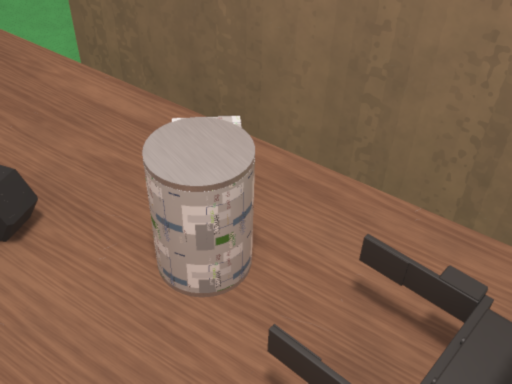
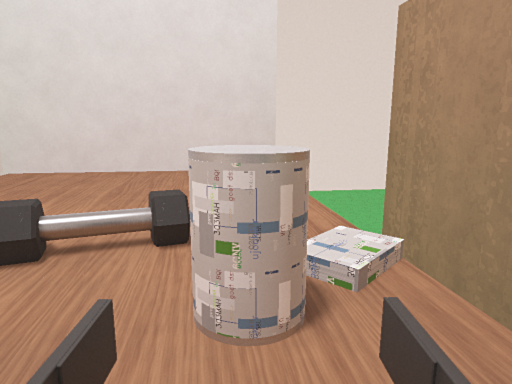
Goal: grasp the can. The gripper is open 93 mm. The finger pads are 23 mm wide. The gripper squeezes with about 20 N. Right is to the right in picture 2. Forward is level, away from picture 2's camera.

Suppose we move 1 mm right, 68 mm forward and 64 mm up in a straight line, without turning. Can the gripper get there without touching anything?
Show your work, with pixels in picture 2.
Path of the gripper's tip: (249, 328) to (253, 135)
Height above the table: 55 mm to 119 mm
Nothing is in the way.
Answer: Yes
